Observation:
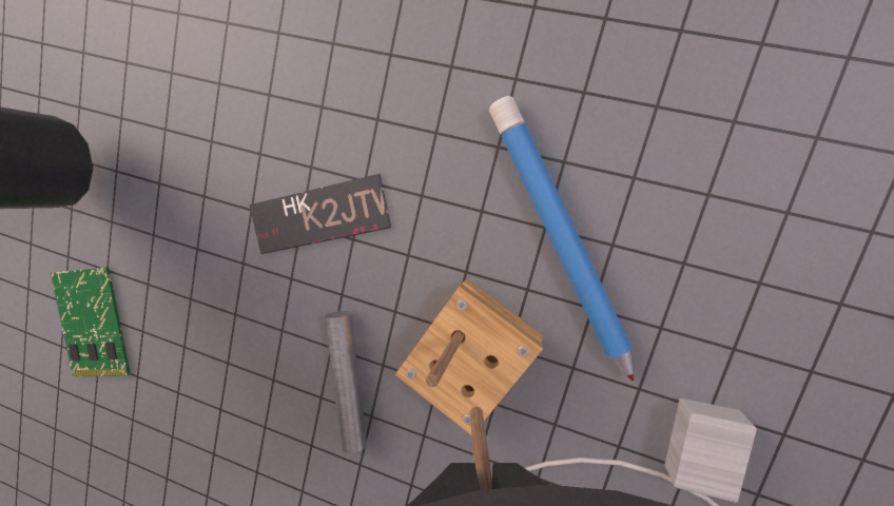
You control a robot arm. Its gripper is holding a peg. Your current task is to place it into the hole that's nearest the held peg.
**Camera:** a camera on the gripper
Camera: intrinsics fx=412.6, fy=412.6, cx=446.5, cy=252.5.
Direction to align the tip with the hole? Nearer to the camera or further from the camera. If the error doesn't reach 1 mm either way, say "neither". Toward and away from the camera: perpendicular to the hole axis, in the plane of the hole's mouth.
neither
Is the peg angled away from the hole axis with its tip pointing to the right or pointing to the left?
left
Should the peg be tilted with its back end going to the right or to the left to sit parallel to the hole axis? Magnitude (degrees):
left, 12°
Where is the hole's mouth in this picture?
(491, 362)
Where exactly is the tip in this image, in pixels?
(476, 412)
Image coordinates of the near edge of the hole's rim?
(493, 356)
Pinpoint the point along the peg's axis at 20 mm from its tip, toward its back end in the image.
(480, 450)
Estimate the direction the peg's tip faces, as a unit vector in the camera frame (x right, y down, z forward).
[0.01, -0.13, 0.99]
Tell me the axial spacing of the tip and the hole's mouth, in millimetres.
41 mm
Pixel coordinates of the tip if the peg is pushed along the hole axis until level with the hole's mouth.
(491, 362)
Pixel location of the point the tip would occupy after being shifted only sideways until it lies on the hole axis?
(475, 411)
